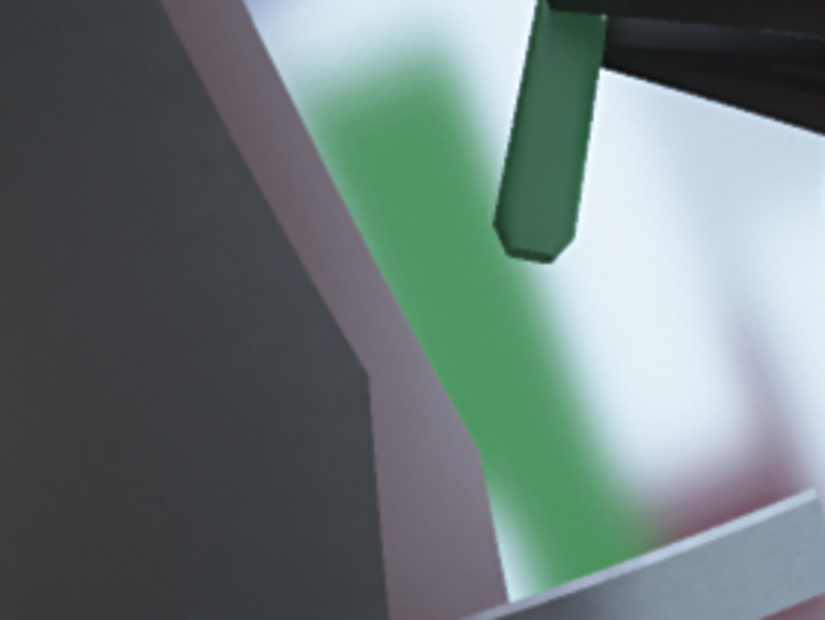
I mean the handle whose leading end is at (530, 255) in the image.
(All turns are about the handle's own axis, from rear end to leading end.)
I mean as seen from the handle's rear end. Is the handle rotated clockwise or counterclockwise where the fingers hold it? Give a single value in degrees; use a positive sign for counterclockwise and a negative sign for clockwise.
19
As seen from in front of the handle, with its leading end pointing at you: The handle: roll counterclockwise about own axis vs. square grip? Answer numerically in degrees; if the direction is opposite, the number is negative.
-19
